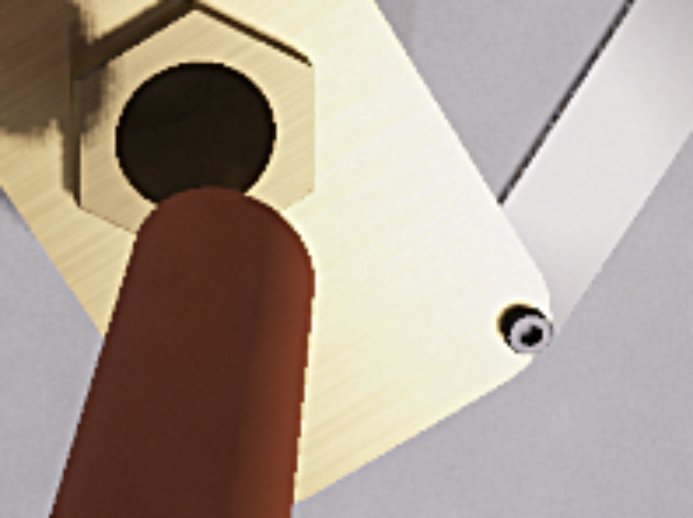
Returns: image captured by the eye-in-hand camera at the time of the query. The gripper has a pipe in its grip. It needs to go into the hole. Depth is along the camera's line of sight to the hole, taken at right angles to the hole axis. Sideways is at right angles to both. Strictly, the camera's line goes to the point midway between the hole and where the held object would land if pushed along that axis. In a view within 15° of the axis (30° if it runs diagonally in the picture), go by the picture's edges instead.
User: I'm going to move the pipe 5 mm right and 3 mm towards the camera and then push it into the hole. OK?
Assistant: No. Swing the pipe's back end 18° right and 12° away from the camera, pivoting on its leading end. Then make that move, and guide it straight in.
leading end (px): (222, 271)
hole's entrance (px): (195, 137)
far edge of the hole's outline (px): (233, 201)
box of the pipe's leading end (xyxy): [131, 188, 315, 354]
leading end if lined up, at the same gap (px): (252, 228)
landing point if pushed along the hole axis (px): (168, 176)
